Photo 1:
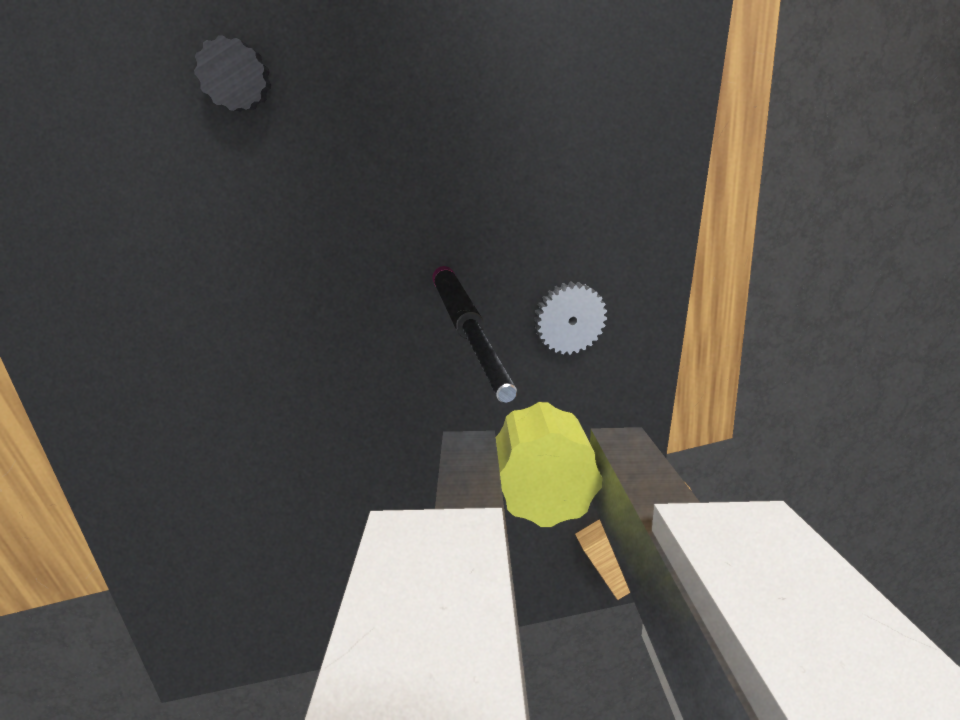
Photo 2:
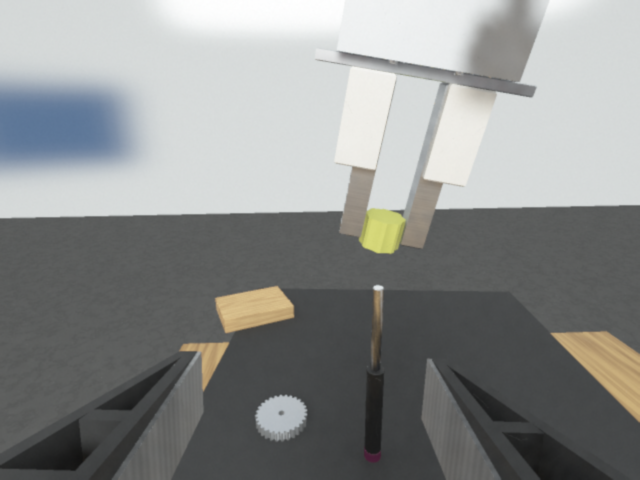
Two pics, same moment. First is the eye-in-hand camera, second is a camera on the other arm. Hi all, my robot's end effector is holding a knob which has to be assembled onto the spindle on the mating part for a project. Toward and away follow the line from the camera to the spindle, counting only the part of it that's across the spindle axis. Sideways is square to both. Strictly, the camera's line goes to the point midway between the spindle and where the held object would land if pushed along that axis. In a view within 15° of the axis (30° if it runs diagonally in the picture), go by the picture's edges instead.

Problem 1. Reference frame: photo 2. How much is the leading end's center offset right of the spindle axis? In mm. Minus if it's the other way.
-1.2

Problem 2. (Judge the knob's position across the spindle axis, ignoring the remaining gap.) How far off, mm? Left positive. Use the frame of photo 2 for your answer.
1.2 mm

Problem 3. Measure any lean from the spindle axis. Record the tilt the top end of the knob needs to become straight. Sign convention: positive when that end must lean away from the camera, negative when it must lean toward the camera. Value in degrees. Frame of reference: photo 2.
7.3°

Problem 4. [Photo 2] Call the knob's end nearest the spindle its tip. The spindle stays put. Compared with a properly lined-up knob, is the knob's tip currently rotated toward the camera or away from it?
The tip is rotated 7.3° away from the camera.
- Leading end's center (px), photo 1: (539, 444)
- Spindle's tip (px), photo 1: (507, 394)
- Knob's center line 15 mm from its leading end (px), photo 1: (546, 470)
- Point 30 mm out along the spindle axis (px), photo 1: (533, 442)
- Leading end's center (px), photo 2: (378, 244)
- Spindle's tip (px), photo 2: (378, 287)
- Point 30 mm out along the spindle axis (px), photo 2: (379, 246)
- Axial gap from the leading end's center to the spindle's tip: 31.4 mm
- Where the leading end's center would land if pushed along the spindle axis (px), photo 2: (376, 287)
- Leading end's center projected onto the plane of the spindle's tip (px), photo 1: (510, 393)
